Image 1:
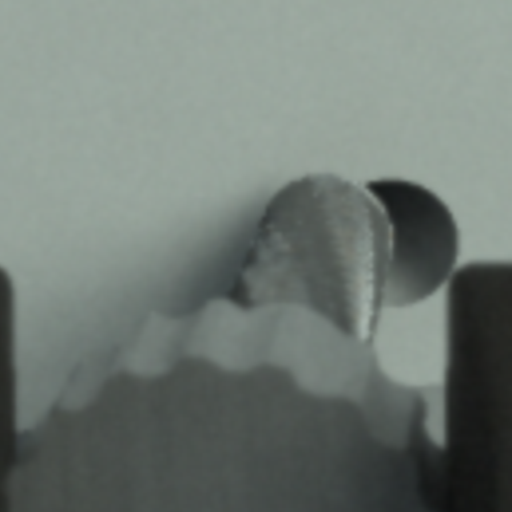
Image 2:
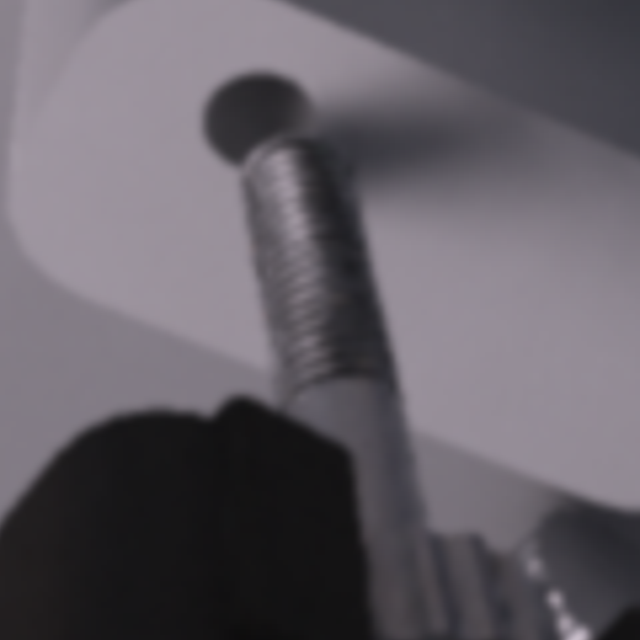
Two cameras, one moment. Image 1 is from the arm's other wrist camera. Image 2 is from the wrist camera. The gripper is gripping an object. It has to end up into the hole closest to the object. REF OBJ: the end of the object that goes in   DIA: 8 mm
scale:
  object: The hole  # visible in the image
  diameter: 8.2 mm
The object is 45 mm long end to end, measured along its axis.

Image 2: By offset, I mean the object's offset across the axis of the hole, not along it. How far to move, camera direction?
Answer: 3.3 mm toward the camera.

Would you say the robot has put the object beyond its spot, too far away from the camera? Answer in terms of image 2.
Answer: Yes

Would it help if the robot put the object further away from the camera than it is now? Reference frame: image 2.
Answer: No

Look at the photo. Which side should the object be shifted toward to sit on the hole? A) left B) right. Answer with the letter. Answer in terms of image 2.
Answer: A

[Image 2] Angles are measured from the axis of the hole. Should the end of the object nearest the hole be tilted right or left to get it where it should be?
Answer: right

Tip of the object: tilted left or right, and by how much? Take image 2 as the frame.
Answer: Left by 4°

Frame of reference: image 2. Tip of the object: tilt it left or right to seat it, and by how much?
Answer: Right by 4°

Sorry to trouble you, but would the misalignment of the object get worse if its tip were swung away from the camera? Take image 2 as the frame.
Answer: No
